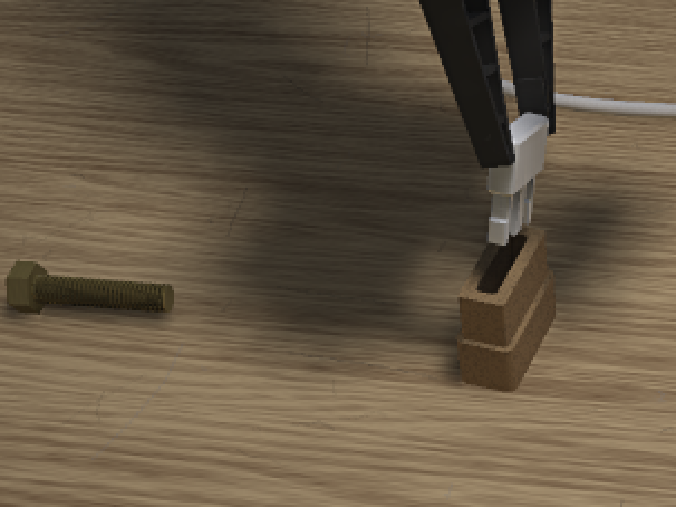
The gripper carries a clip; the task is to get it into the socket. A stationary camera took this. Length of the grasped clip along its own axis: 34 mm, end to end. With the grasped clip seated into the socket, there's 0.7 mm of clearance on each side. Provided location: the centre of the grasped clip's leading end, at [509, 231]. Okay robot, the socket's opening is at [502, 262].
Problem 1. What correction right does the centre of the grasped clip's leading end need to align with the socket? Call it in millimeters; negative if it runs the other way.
-2.9

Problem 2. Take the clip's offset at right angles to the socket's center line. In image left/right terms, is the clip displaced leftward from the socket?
No

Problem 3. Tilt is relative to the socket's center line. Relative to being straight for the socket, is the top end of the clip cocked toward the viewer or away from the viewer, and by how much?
Away from the viewer, 18.2°

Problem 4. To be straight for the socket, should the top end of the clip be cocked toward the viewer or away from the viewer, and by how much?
Toward the viewer, 18.2°

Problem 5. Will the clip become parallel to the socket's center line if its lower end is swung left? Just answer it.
No

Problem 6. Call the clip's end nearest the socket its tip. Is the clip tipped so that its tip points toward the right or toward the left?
Its tip points toward the left.

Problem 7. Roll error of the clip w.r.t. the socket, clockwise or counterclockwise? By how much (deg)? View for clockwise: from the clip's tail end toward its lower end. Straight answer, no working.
2.0° counterclockwise

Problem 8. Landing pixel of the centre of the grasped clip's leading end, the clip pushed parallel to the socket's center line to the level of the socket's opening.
[511, 261]

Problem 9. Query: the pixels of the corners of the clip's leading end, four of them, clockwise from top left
[486, 241], [513, 218], [530, 222], [504, 245]

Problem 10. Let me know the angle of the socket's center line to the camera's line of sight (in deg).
51.1

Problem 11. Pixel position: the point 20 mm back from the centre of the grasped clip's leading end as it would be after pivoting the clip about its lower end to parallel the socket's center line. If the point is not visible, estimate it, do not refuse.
[505, 179]

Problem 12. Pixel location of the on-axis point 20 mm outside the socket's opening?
[498, 212]

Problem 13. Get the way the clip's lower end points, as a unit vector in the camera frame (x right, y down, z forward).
[-0.15, 0.87, 0.47]

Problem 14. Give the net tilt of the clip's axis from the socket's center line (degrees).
21.1
